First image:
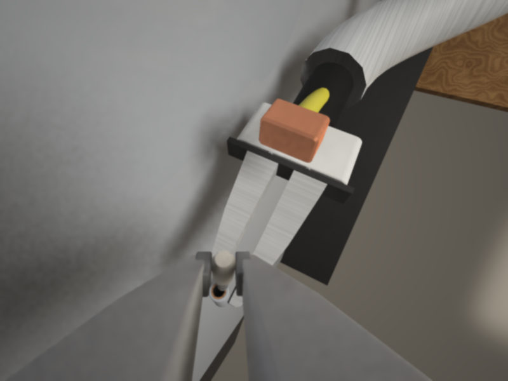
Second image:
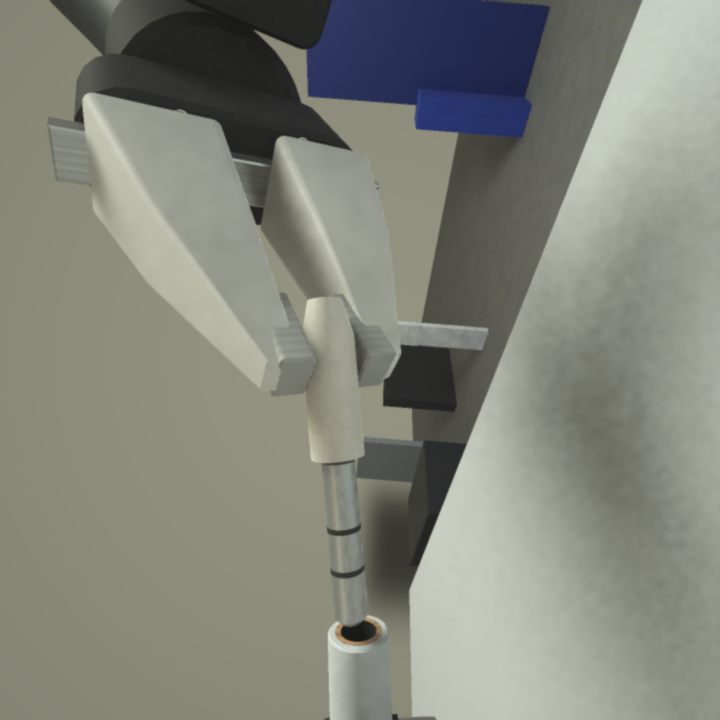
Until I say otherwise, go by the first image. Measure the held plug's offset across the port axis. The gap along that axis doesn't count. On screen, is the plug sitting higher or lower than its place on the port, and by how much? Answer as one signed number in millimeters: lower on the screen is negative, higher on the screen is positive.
+2.5 mm
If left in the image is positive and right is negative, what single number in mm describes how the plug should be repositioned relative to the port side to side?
+2.6 mm
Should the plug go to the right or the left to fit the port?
It should go to the left.
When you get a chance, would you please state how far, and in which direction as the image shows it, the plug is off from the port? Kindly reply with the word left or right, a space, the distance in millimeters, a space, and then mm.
right 2.6 mm
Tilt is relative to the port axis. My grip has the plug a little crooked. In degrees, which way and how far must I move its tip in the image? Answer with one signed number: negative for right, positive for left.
-3.7°
